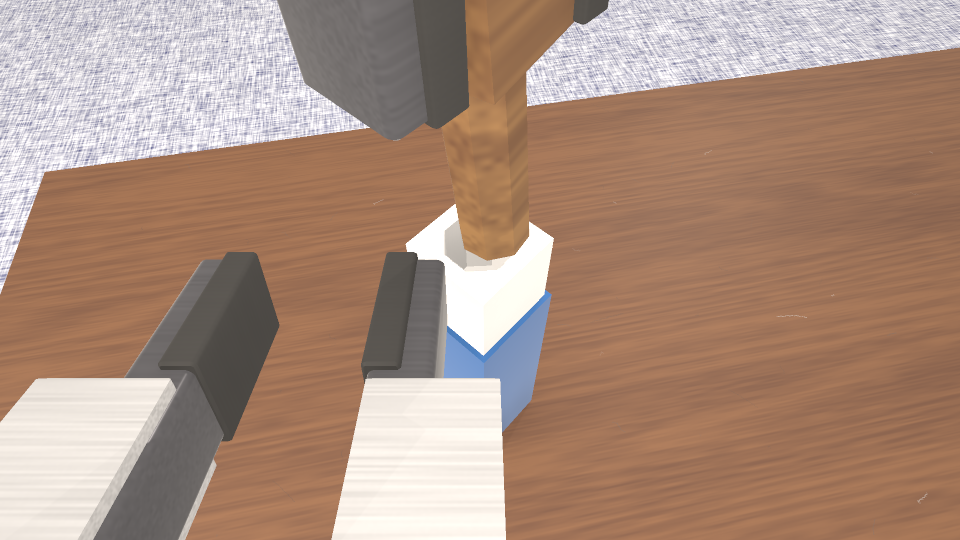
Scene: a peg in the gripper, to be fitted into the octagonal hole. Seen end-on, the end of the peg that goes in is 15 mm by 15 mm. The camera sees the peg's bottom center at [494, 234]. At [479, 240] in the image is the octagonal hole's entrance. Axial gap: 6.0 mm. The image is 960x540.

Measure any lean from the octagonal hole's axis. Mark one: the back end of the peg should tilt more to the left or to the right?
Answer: right
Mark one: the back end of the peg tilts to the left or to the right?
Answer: left
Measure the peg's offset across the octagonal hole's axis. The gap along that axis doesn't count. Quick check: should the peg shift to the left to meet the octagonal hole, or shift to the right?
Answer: It should shift to the left.
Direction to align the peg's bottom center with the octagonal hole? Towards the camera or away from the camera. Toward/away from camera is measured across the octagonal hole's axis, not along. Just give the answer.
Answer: Away
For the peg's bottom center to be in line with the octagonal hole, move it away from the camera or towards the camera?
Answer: Away
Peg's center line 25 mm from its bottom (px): [486, 155]
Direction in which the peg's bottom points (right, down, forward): [0.09, 0.57, 0.82]
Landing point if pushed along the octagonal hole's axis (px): [494, 249]
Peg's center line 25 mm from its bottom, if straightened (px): [496, 155]
